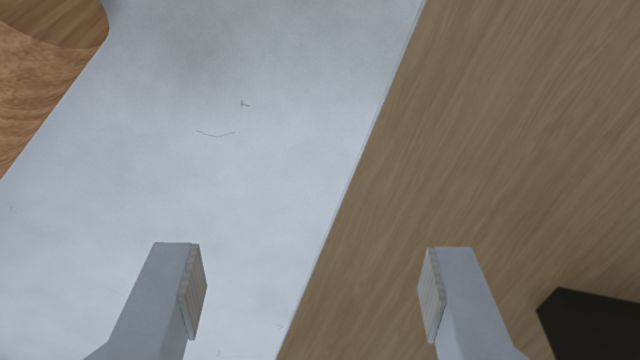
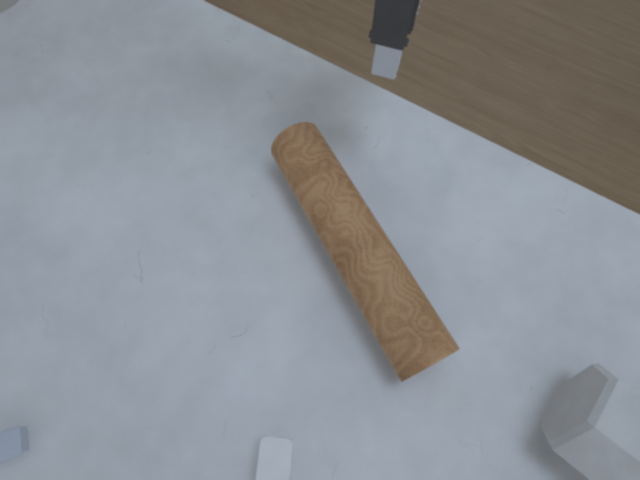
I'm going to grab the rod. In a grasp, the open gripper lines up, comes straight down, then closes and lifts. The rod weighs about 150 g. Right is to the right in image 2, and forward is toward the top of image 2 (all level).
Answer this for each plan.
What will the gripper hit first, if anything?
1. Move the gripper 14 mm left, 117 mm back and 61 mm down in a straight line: The rod
